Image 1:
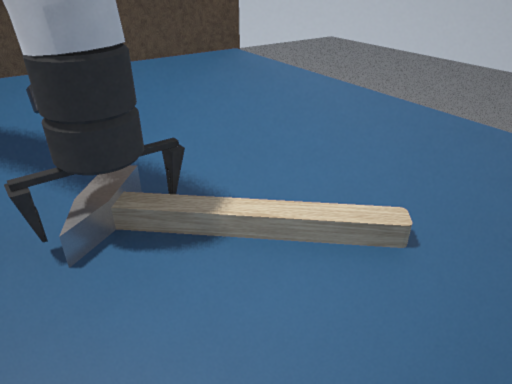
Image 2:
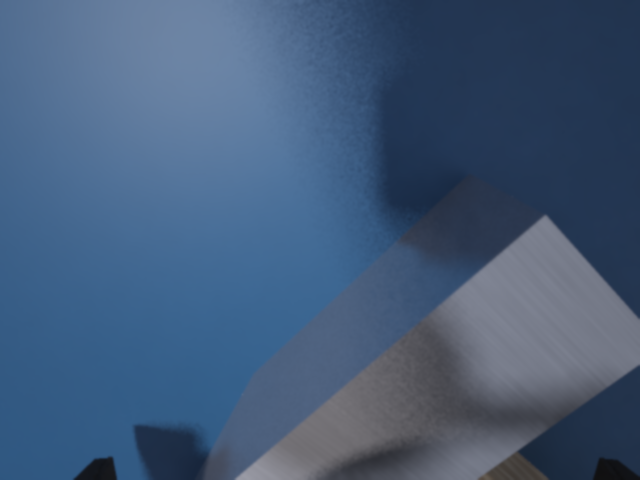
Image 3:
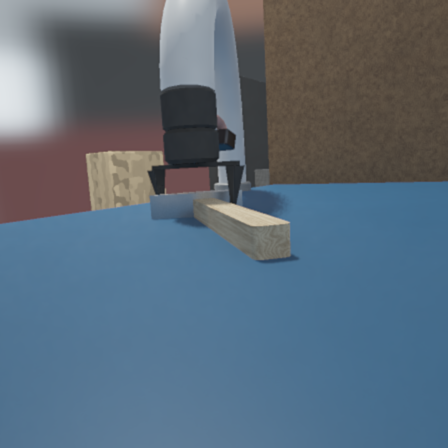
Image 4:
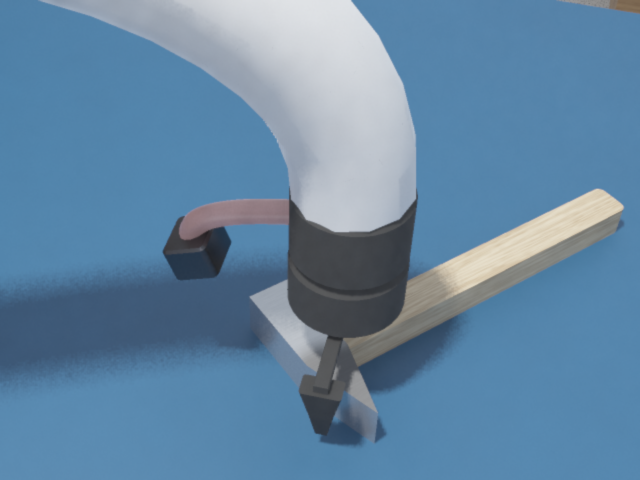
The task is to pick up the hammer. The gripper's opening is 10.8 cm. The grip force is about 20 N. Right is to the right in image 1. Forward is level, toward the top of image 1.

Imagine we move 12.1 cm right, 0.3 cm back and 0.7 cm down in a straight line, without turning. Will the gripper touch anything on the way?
Yes
